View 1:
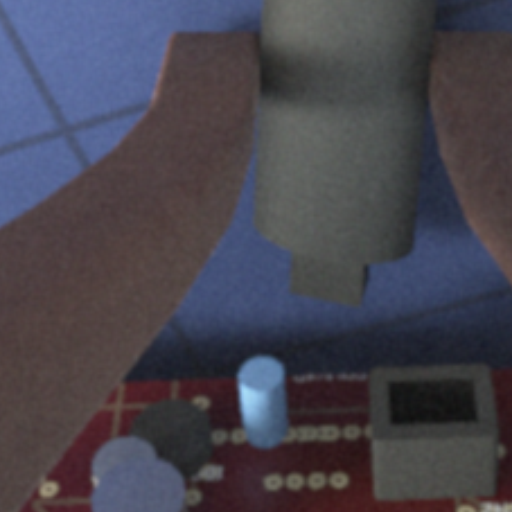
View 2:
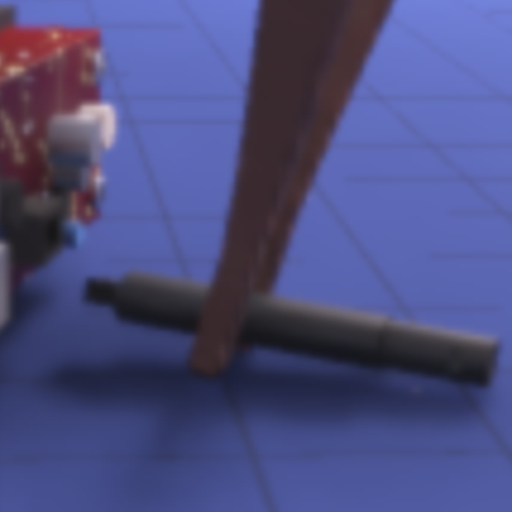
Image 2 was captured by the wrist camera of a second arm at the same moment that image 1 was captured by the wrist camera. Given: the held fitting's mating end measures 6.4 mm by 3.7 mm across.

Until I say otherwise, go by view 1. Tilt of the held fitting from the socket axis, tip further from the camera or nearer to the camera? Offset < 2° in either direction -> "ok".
Nearer
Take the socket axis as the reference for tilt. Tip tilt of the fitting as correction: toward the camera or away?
As correction, the tip should be tilted 5° away from the camera.
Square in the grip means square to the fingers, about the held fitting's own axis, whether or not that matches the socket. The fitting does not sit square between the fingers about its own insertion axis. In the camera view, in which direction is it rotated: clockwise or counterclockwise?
Clockwise
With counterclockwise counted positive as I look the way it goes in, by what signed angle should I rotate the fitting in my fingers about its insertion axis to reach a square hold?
14°
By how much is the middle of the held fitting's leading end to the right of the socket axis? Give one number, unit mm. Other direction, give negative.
-8.4
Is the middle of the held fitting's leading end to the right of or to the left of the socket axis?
Left
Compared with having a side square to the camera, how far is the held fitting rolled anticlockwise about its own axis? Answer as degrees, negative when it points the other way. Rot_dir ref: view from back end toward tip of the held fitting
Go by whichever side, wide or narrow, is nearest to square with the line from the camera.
-11
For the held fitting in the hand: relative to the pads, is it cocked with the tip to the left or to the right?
Left
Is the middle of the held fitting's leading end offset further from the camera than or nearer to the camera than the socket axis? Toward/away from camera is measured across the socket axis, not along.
Further
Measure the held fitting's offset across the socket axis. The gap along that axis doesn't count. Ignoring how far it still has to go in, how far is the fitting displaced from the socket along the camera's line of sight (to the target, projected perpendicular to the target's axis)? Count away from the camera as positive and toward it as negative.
+10.0 mm
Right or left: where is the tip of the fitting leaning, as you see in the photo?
left
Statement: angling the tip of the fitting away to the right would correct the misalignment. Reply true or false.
true
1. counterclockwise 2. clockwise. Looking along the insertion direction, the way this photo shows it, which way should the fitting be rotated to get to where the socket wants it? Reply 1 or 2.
1
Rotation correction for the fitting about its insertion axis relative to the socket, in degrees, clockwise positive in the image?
-14
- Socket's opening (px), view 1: (432, 401)
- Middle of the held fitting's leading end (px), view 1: (329, 287)
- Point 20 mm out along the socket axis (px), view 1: (428, 214)
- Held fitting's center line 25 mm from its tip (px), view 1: (345, 40)
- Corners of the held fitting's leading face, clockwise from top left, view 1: (299, 267), (369, 281), (360, 308), (289, 293)
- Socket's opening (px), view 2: (53, 233)
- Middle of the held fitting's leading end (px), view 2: (91, 289)
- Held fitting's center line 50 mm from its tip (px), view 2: (429, 351)
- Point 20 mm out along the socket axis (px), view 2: (193, 242)
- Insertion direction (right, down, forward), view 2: [-0.98, -0.08, 0.21]
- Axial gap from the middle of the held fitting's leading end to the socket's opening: 3.2 mm
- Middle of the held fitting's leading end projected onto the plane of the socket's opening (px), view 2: (69, 287)
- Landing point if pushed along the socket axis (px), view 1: (330, 314)
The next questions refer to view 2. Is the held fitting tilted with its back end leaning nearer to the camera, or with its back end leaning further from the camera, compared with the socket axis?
Nearer
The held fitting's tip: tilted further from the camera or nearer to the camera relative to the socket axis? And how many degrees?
Further, 4°
